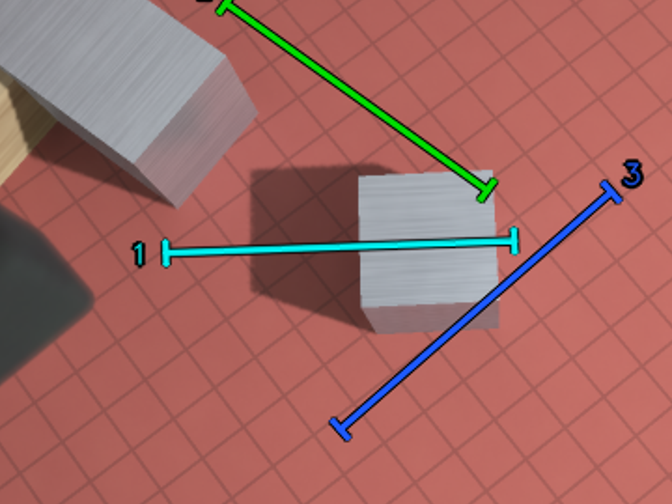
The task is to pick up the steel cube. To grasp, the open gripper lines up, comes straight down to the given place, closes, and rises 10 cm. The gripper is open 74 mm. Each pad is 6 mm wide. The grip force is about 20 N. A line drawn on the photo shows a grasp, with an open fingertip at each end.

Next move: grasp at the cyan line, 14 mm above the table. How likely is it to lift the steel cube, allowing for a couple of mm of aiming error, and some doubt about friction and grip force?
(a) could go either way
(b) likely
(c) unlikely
b
